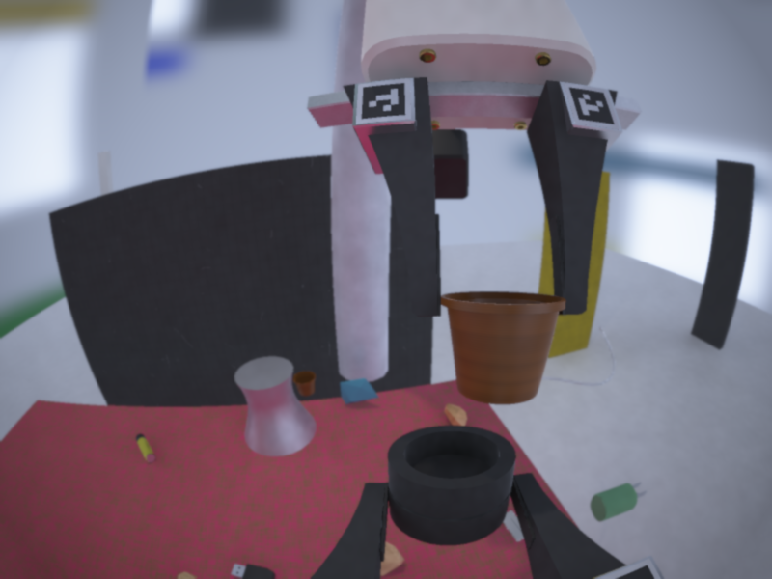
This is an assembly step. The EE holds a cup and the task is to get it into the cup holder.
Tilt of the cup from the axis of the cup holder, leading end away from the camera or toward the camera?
away
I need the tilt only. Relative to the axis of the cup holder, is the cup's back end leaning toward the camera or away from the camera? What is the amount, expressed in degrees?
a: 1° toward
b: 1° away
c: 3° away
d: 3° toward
d
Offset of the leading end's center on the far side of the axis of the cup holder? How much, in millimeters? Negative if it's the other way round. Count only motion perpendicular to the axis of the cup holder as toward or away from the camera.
-4.8
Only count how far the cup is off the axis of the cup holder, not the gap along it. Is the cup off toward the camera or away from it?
toward
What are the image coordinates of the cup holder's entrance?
(452, 451)
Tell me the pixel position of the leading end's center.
(497, 387)
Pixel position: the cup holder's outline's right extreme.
(499, 453)
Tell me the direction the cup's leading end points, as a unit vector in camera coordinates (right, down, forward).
[0.01, 1.00, 0.09]
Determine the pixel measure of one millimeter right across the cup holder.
3.1
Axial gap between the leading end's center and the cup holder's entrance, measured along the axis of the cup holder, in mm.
23.9 mm
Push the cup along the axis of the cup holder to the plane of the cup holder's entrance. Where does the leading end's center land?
(491, 460)
